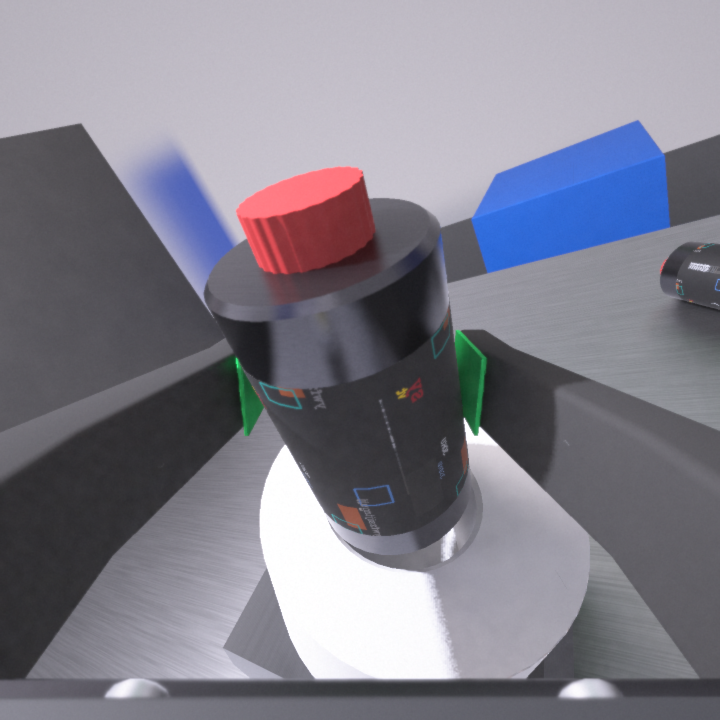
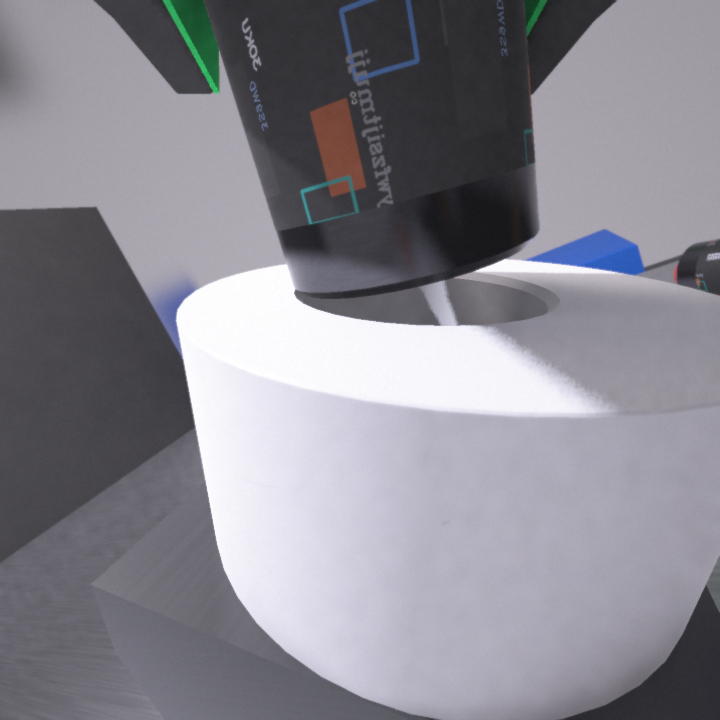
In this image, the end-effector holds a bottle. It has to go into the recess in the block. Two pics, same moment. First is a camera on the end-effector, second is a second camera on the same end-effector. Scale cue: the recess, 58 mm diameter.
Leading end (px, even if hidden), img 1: x=395, y=483
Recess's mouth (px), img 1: x=402, y=491
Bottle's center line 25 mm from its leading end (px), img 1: x=381, y=441
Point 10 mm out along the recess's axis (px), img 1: x=403, y=476
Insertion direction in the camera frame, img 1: [0.00, 0.77, 0.63]
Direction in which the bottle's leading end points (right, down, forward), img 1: [0.24, 0.75, 0.62]
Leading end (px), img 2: x=410, y=262
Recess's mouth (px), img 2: x=421, y=288
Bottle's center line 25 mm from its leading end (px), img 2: x=388, y=146
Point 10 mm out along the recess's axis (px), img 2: x=423, y=246
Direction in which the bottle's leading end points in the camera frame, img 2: [0.24, 0.89, 0.38]
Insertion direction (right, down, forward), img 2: [0.00, 0.92, 0.39]
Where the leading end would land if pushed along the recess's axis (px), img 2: x=409, y=289
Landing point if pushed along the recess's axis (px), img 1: x=394, y=492
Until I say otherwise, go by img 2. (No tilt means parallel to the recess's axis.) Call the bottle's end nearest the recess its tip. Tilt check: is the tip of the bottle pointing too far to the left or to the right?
right
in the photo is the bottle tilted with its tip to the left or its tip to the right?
right
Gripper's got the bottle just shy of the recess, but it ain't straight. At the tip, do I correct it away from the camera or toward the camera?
Toward
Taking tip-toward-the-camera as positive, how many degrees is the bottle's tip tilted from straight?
-2 degrees
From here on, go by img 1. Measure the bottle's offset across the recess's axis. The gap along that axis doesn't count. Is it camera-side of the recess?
Yes.
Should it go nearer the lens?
No
